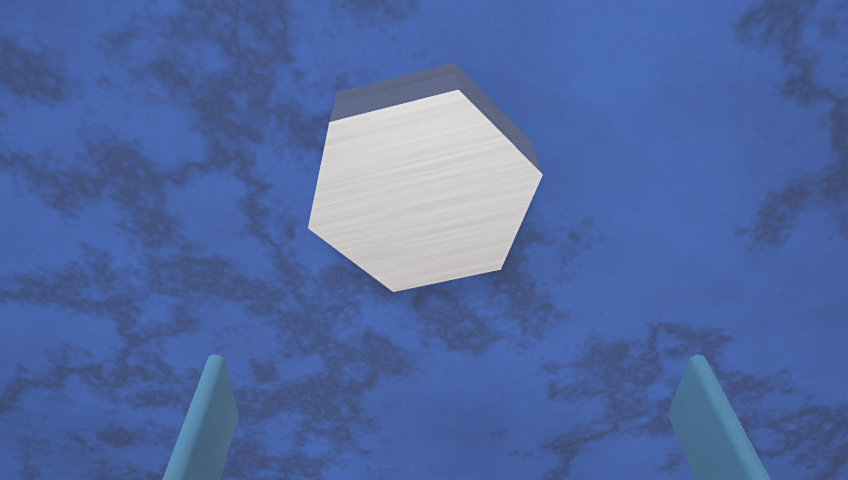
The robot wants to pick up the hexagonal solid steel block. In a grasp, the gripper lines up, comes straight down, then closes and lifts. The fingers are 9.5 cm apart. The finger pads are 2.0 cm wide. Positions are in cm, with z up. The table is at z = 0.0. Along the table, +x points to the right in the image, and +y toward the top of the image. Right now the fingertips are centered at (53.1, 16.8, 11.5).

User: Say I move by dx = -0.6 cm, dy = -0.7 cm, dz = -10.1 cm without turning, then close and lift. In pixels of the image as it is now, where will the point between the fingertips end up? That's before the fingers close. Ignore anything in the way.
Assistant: (422, 180)

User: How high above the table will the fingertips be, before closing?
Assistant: 1.4 cm

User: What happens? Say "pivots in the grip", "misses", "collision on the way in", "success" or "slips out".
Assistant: success

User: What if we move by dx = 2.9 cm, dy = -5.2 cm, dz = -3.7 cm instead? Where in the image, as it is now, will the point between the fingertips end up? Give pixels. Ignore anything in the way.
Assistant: (535, 405)

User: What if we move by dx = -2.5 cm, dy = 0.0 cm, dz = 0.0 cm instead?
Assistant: (338, 386)

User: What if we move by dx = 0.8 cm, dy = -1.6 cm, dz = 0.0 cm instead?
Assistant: (487, 430)

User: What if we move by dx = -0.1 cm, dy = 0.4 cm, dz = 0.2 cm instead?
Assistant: (451, 381)

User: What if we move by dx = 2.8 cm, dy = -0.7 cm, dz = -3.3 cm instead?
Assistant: (554, 305)

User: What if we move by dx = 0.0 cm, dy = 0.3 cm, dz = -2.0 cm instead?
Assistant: (451, 311)

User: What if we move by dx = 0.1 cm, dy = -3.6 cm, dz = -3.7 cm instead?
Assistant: (449, 370)
